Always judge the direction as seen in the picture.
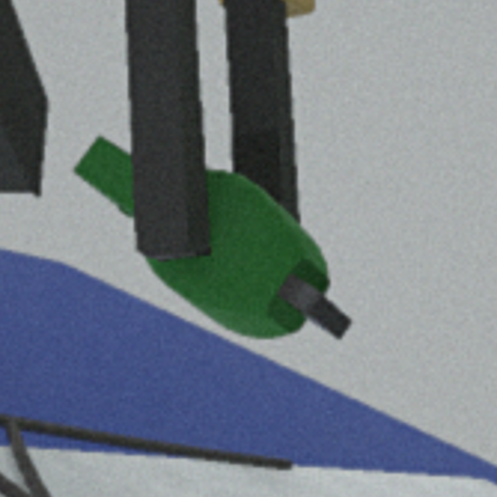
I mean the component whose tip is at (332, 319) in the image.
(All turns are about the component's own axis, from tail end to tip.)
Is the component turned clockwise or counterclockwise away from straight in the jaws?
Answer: clockwise

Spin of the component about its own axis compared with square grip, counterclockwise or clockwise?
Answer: clockwise
